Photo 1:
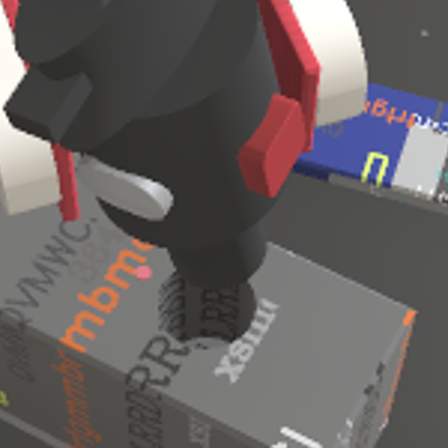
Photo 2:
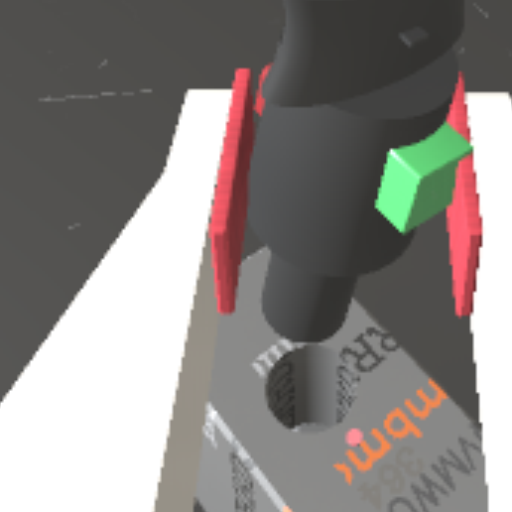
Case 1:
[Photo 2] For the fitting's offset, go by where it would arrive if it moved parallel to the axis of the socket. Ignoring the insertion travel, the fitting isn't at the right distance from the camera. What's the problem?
It's too far from the camera.
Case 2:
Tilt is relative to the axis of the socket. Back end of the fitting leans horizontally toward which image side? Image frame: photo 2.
Right
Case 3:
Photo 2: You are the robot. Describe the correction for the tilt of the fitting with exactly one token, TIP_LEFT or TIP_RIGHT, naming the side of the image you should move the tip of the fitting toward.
TIP_RIGHT
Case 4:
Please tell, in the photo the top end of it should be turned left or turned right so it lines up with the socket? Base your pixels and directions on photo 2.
left
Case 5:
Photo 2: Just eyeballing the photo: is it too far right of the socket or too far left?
It's too far left.
